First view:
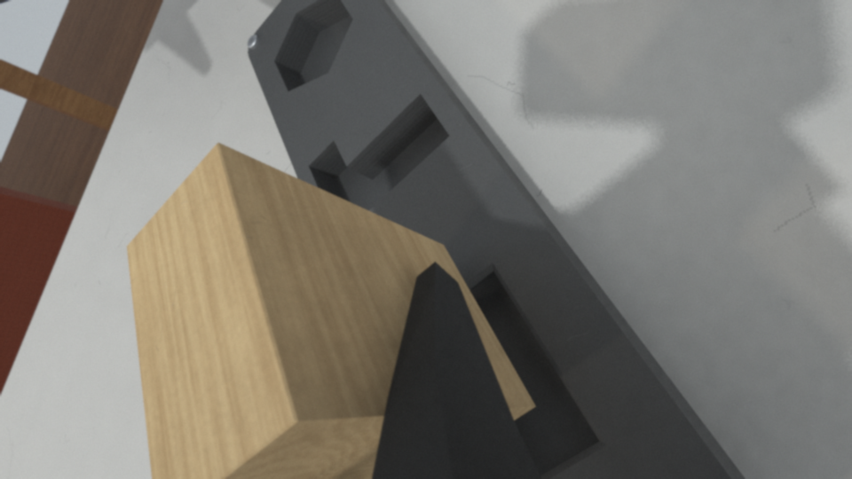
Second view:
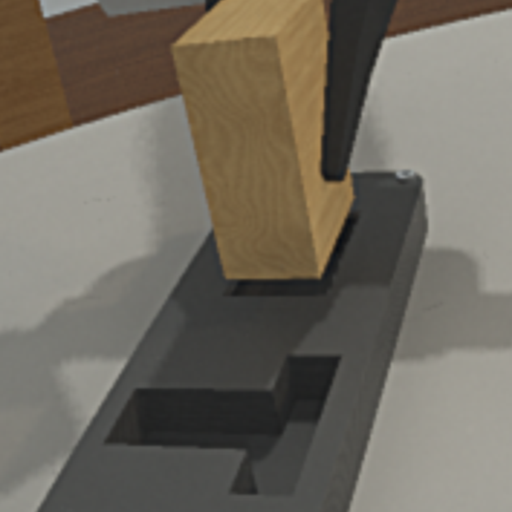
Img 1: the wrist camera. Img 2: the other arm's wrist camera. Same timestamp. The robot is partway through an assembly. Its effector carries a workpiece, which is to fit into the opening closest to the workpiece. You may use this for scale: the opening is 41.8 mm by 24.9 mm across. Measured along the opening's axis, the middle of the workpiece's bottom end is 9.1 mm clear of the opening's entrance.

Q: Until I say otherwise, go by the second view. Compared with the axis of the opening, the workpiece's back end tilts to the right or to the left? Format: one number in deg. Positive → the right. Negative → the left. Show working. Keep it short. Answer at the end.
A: Leading end at [293, 237]
50 mm back along its center line: [256, 48]
If it were straight, that would be at [257, 47]
The difference has a component of 1.2 px to the left
At about 4.4 px/mm, that's 1.2 / 4.4 = 0.3 mm
Its back end leans asin(0.3 / 50) = 0° that way
=> 0

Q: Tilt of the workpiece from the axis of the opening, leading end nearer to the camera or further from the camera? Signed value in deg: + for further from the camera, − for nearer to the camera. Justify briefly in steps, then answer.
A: If it were straight, the workpiece would be seen about 63° from end-on
It's seen about 62° from end-on
Its back end leans 63 - 62 = 1° nearer to the camera, so its leading end points further from the camera
=> +1

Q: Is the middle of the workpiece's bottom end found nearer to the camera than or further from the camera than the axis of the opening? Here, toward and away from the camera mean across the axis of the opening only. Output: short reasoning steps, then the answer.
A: The second view: leading end at [293, 237], opening at [295, 251]
The first view: leading end at [444, 347], opening at [494, 377]
Let g be the gap along the axis, d the offset away from the second view's camera, and s the offset to the right in the second view
s ≈ 0.0 mm
In the second view it looks 3.6 mm out along the axis: 0.88 g + 0.47 d = 3.6
In the first view it looks 10.6 mm out along the axis: 0.44 g - 0.7 d + 0.56 s = 10.6
Solving: g = 9.1 mm, d = -9.4 mm
=> nearer

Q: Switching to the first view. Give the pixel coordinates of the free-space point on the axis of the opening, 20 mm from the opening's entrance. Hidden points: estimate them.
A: [447, 375]

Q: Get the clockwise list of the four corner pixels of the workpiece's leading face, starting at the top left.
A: [374, 302], [444, 245], [536, 406], [445, 465]

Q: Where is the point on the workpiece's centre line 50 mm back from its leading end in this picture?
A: [251, 320]

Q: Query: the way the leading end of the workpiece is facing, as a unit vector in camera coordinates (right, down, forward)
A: [0.55, 0.26, 0.79]

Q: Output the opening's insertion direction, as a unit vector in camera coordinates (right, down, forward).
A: [0.55, 0.25, 0.79]

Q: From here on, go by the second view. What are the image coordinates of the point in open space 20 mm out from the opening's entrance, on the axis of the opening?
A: [283, 183]

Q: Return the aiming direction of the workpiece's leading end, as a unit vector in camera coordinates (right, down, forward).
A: [0.14, 0.80, 0.58]

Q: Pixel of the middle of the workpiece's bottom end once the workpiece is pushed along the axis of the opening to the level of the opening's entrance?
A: [299, 268]

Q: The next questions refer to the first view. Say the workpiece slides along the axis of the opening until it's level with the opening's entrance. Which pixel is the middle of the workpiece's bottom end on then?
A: [465, 350]

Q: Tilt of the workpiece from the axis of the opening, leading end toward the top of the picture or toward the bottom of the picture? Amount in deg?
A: 0°
